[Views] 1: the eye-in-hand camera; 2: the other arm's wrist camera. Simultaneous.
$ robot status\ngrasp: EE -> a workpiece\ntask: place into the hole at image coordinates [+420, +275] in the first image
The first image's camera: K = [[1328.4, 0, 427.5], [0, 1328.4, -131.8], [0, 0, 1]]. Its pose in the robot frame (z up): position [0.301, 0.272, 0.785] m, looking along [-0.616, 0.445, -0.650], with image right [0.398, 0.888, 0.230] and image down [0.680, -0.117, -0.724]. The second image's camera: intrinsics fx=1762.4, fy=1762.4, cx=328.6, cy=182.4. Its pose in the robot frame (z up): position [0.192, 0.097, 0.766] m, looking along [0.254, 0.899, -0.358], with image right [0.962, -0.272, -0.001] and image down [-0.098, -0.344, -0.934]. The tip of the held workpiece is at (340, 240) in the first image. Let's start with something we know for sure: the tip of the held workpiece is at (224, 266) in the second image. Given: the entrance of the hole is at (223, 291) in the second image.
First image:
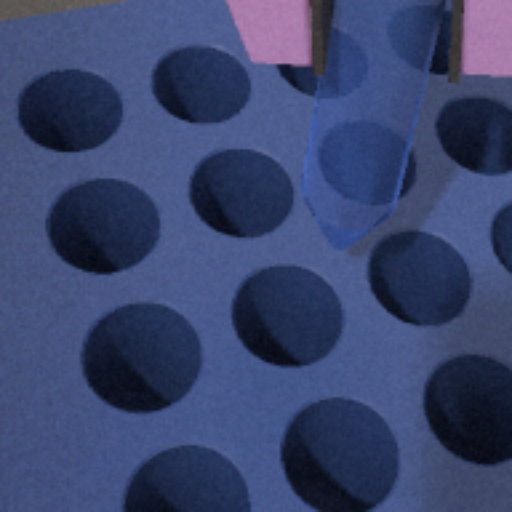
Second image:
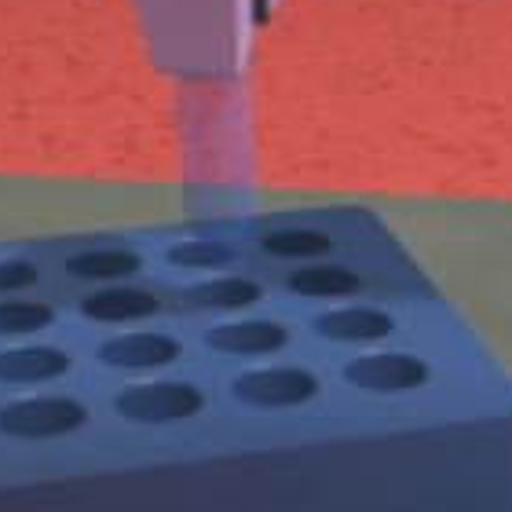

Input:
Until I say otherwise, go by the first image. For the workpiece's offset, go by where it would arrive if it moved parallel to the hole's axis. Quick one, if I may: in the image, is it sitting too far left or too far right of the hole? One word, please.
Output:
left
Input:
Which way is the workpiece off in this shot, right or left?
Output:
It's off to the left.
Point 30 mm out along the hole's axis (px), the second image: (218, 99)
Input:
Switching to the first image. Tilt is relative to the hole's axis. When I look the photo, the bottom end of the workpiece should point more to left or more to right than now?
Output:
left
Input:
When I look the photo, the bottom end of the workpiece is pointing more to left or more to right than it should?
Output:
right
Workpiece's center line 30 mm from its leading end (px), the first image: (379, 42)
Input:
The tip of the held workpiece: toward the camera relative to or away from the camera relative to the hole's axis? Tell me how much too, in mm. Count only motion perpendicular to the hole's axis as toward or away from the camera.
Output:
Toward, 5.5 mm
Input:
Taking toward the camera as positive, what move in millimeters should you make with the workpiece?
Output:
-5.5 mm
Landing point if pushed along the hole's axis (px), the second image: (225, 322)
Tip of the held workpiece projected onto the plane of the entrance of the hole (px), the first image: (324, 284)
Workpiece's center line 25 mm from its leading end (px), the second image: (211, 102)
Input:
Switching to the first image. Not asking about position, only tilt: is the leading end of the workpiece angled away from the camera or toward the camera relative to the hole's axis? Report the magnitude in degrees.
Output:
Toward, 0.8°
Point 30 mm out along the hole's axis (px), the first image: (492, 109)
